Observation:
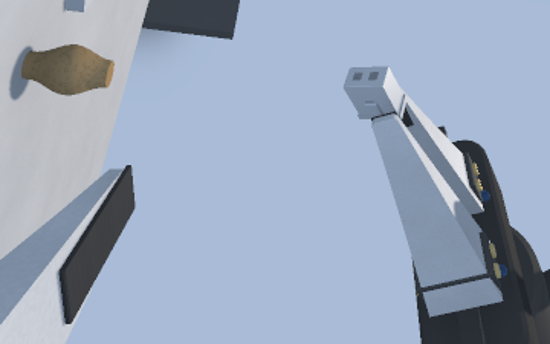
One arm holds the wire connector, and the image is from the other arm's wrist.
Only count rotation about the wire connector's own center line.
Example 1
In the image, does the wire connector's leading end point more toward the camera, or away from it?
Toward
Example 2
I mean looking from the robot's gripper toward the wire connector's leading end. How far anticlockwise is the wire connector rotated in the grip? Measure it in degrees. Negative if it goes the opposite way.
18
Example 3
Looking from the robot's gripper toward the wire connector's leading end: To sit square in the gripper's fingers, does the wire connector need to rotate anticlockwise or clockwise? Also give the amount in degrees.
Clockwise, 18°
